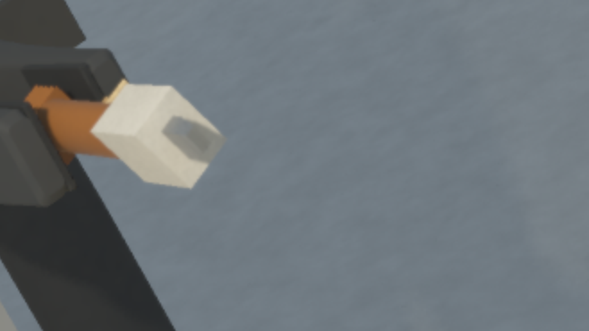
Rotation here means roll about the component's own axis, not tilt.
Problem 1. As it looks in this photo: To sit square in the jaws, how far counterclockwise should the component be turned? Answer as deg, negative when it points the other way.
-18

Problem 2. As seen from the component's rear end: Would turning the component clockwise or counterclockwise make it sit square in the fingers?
Counterclockwise

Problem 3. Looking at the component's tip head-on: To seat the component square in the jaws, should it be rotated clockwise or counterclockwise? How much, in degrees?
Clockwise, 18 degrees

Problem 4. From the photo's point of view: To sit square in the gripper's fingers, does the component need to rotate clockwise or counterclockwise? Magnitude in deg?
Clockwise, 18 degrees
